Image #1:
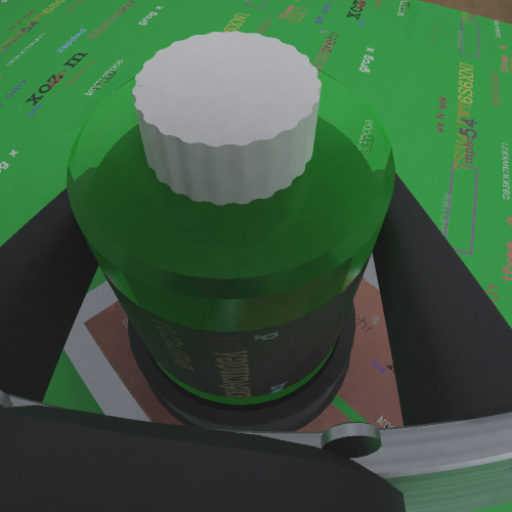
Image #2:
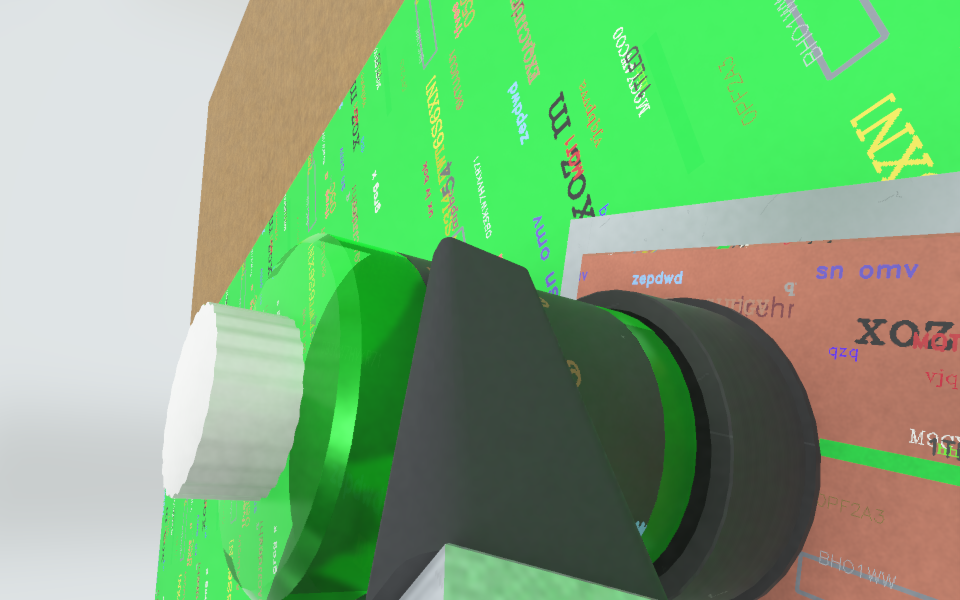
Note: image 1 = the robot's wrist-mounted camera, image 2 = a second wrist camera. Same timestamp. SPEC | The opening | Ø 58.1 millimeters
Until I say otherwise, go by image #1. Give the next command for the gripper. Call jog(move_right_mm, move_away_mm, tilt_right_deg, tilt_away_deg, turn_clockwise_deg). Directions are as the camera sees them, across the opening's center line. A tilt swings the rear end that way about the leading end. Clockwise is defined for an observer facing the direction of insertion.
jog(-0.1, -0.2, -2, -1, 0)
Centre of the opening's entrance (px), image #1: [240, 313]
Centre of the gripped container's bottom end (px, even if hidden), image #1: [240, 311]
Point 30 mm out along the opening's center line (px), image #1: [232, 264]
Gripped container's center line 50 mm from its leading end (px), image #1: [232, 206]
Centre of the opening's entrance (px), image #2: [594, 443]
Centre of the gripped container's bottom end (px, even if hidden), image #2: [590, 442]
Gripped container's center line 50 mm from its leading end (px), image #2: [377, 418]
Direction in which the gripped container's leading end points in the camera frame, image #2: [0.82, 0.20, 0.54]
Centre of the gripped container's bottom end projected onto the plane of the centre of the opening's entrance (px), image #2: [594, 442]
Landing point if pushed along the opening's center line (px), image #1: [240, 312]
